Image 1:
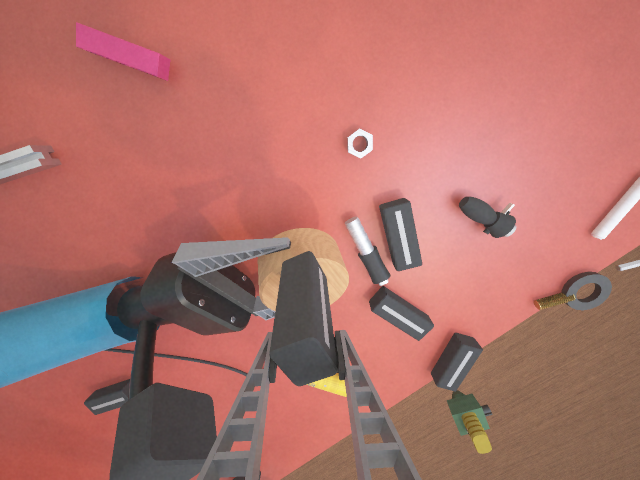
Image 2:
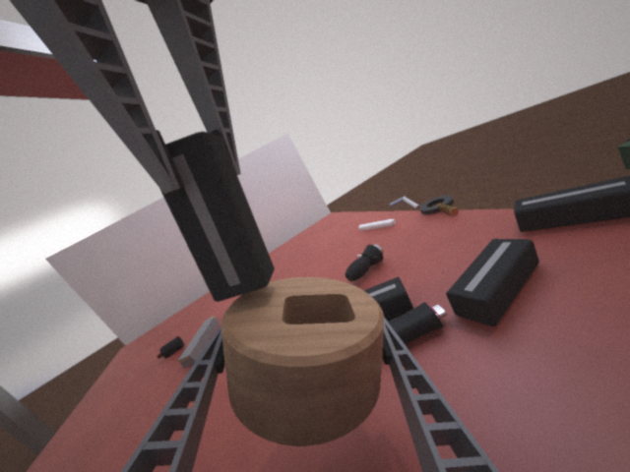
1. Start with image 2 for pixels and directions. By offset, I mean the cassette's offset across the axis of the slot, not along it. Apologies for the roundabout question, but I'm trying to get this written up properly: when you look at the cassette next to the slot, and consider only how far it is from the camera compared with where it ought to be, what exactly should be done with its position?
Move it closer to the camera
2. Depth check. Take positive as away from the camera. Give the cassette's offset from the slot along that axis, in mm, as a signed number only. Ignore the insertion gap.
+17
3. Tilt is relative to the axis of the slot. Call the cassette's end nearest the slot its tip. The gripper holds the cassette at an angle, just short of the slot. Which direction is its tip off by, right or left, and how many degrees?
Right, 18 degrees
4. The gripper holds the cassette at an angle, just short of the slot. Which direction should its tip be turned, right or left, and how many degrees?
Left, 18 degrees
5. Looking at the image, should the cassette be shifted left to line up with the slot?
No
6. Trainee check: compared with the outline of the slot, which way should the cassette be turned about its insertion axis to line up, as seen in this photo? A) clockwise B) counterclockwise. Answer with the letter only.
B
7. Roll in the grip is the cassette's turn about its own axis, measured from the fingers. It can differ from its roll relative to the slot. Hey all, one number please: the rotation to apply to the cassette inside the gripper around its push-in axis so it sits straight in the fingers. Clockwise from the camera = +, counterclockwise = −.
26°
